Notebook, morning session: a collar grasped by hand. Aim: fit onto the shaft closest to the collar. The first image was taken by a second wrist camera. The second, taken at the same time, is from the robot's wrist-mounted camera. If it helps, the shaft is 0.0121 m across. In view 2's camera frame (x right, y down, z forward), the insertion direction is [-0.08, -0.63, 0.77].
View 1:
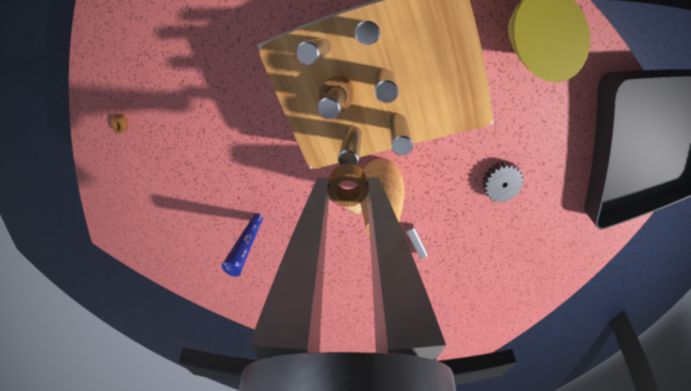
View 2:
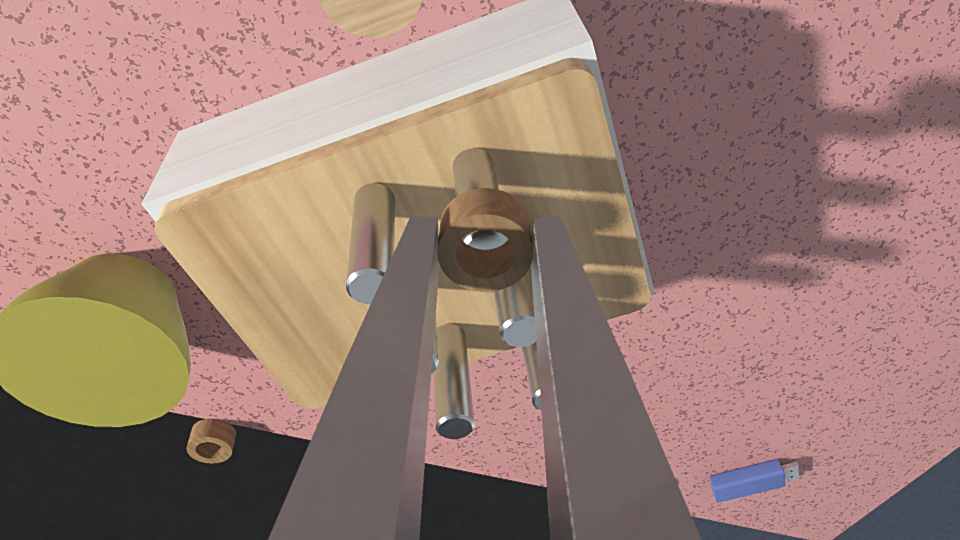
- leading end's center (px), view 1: [348, 179]
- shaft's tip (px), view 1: [347, 160]
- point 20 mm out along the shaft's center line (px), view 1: [344, 178]
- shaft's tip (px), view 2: [486, 251]
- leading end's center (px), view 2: [485, 226]
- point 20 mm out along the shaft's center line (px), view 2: [494, 306]
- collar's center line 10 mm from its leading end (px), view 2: [485, 251]
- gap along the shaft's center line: 3.5 mm
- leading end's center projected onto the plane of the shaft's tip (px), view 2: [483, 217]
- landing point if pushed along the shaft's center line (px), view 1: [348, 176]

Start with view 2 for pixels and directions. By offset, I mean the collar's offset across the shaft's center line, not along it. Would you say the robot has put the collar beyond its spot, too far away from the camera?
No

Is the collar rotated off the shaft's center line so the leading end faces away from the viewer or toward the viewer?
away

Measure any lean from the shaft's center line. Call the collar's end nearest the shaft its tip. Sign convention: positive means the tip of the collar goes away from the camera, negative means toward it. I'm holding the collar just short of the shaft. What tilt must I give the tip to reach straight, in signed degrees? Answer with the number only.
-3

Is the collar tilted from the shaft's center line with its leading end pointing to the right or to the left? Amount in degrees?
5° right

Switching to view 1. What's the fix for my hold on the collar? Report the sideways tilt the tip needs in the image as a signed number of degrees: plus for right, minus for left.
6°
